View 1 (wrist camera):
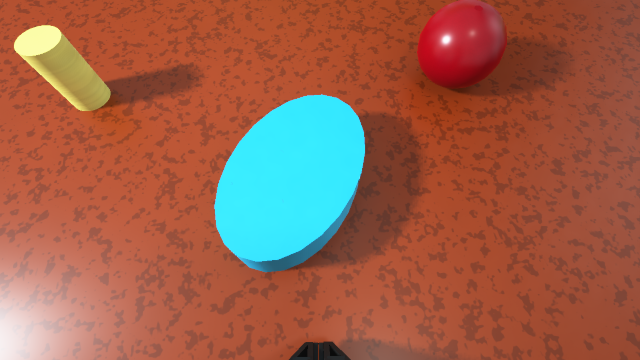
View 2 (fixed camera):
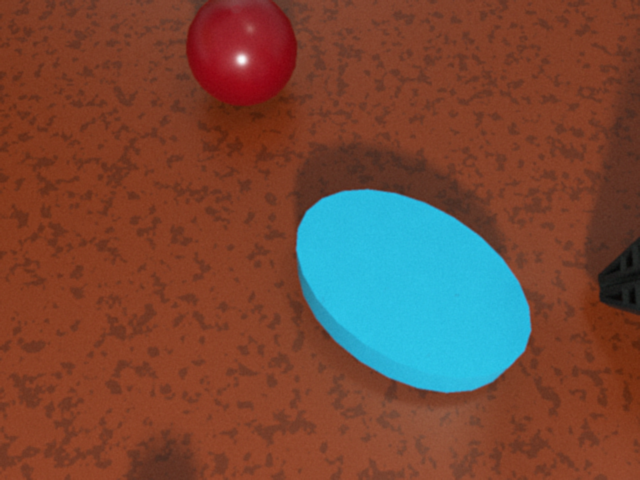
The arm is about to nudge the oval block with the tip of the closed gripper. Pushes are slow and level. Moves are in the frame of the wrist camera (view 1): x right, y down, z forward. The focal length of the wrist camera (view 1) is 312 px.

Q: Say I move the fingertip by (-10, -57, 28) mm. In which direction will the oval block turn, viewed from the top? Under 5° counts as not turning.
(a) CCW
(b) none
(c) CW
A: b
